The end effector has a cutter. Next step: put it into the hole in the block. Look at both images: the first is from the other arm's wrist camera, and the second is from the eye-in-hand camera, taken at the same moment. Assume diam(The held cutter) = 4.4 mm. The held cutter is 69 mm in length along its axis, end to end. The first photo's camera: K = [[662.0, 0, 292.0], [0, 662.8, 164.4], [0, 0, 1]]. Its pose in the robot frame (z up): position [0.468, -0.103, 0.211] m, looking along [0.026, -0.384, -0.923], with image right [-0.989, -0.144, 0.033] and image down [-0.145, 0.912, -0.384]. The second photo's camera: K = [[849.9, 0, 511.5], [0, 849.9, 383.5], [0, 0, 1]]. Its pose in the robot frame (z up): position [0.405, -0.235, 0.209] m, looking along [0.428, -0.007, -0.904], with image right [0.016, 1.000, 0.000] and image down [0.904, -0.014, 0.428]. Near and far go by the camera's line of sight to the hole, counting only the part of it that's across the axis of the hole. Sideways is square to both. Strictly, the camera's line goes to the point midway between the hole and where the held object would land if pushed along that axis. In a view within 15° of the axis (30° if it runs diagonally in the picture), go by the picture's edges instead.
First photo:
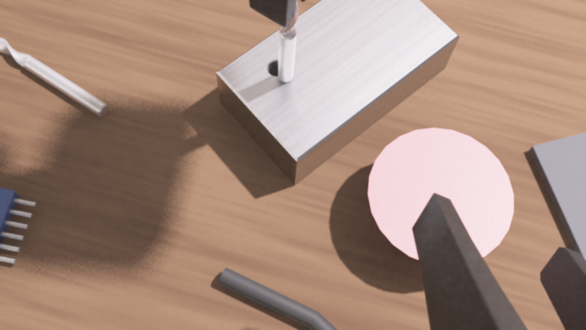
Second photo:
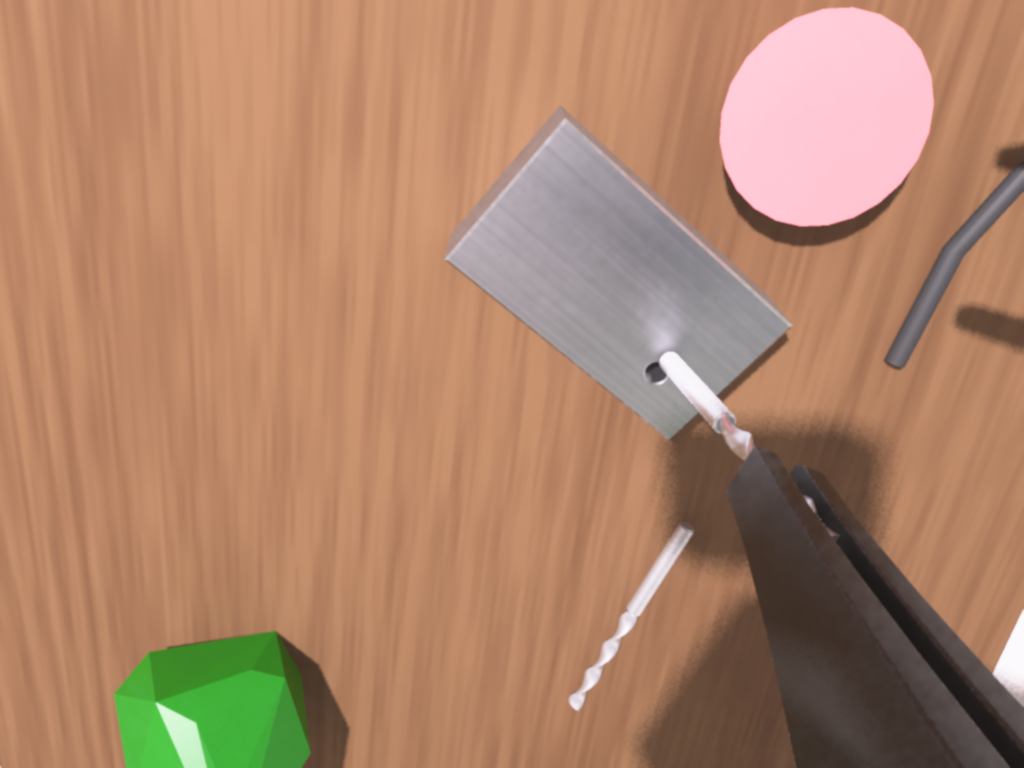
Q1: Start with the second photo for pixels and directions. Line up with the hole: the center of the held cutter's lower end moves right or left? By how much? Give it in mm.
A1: 3.4 mm left

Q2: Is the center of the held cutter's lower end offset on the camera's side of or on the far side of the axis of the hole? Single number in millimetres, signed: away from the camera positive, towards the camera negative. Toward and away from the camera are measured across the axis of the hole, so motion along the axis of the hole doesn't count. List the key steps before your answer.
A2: The second photo: leading end at (668, 360), hole at (656, 372)
The first photo: leading end at (285, 75), hole at (276, 68)
Let g be the gap along the axis, d the offset away from the second photo's camera, and s the offset to the right in the second photo
s ≈ 3.4 mm
In the second photo it looks -1.6 mm out along the axis: 0.44 g + 0.9 d - 0.02 s = -1.6
In the first photo it looks -2.1 mm out along the axis: 0.51 g - 0.22 d - 0.83 s = -2.1
Solving: g = 0.6 mm, d = -2.0 mm
So: -2.0
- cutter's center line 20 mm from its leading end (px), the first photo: (287, 48)
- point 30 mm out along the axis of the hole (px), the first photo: (277, 6)
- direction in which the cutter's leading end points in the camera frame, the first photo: [-0.03, 0.22, 0.97]
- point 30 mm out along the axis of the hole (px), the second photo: (681, 439)
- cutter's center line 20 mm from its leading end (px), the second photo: (702, 398)
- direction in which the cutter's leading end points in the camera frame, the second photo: [-0.17, -0.40, 0.90]
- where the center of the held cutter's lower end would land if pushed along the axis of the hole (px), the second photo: (668, 359)
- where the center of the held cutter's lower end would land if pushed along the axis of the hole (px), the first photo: (285, 76)
